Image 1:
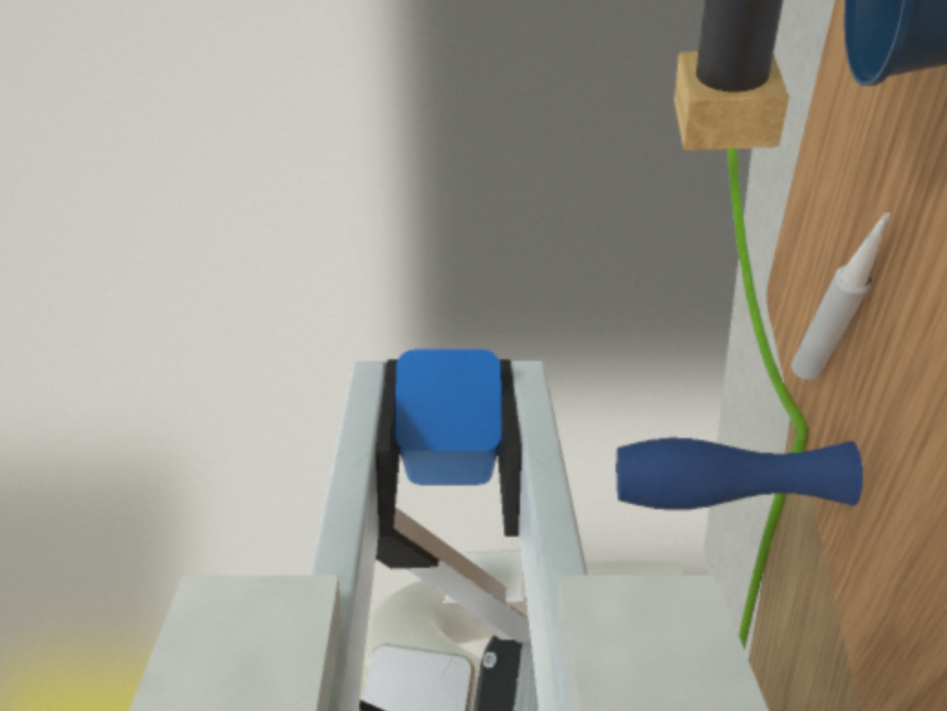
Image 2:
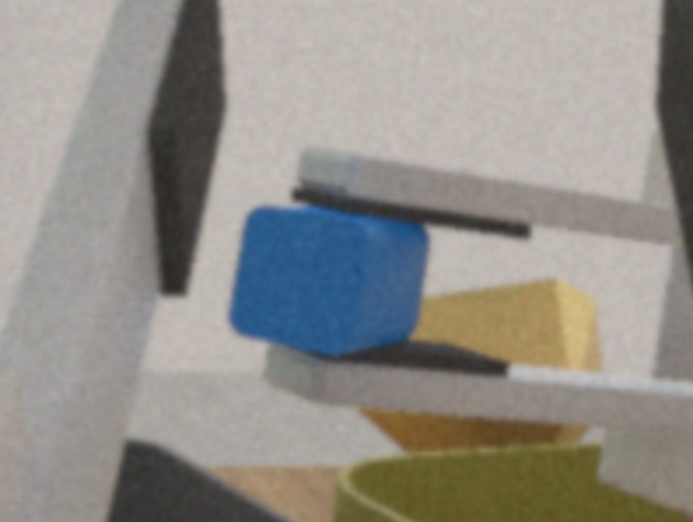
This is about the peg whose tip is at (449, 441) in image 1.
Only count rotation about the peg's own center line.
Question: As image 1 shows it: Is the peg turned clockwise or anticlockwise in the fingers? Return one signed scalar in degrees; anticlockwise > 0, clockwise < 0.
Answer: 0
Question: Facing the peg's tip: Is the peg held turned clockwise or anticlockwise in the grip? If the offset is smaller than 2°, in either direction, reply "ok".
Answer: ok
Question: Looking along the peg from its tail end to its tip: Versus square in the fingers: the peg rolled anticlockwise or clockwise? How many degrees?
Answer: 0°
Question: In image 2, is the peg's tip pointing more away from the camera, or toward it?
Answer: Toward
